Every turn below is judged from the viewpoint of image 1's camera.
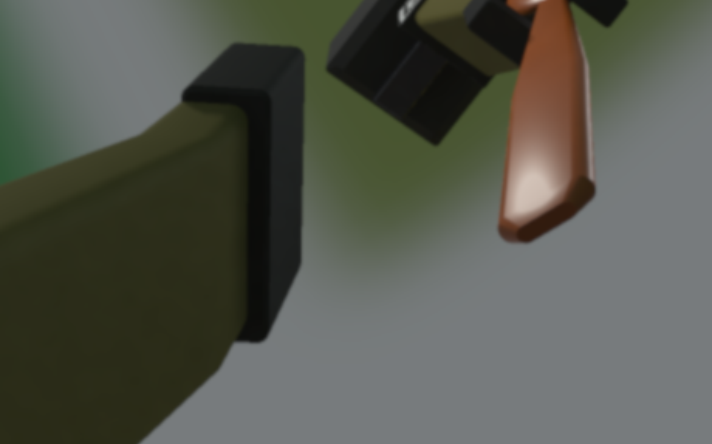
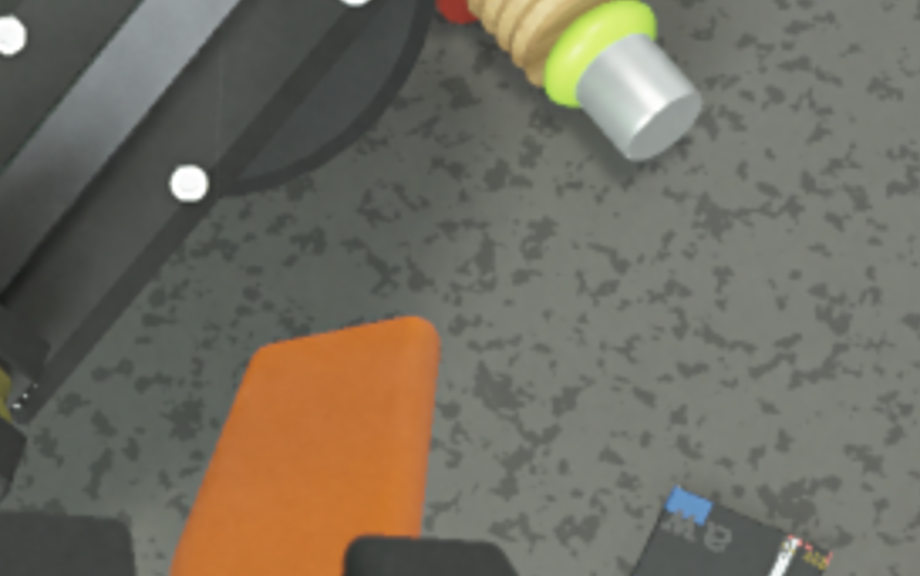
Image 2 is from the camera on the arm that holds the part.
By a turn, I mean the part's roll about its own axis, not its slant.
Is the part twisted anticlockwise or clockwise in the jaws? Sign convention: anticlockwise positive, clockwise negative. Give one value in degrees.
-18
